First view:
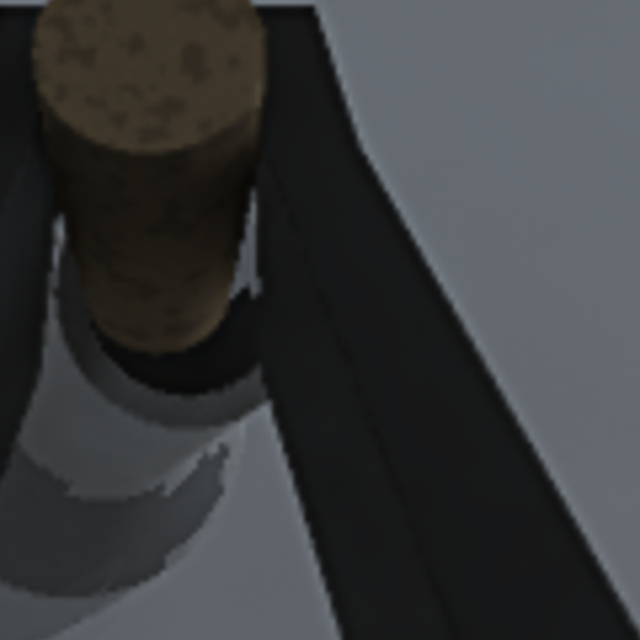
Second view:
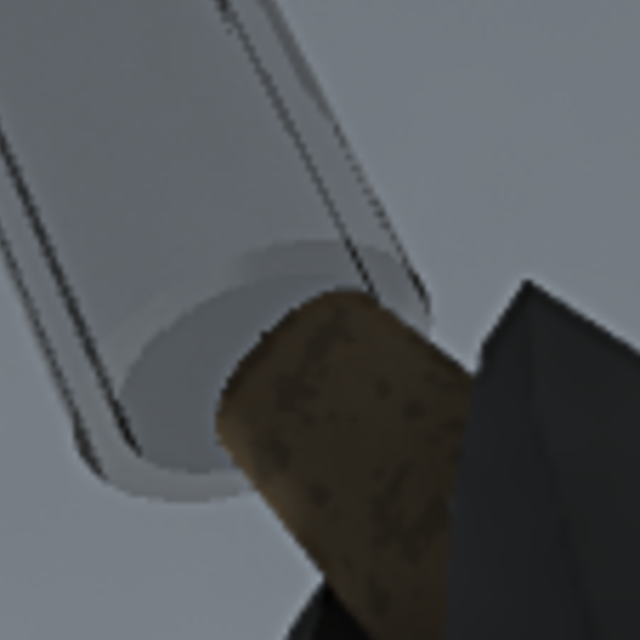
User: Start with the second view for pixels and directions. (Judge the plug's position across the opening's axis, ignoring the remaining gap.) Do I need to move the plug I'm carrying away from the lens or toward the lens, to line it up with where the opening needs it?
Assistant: I need to move it away from the lens.
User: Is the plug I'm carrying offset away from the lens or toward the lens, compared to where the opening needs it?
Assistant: It's offset toward the lens.
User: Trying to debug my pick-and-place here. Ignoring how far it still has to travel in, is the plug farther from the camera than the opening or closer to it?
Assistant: Closer
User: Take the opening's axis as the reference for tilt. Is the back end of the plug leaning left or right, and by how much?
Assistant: Right, 18°
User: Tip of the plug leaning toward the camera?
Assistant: Yes
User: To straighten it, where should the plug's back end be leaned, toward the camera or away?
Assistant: It should be leaned toward the camera.
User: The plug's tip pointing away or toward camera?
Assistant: toward
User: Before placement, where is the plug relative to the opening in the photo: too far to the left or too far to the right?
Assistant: It's too far to the right.
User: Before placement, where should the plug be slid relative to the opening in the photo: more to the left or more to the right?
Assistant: It should be slid more to the left.
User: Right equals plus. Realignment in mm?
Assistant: -1.9 mm
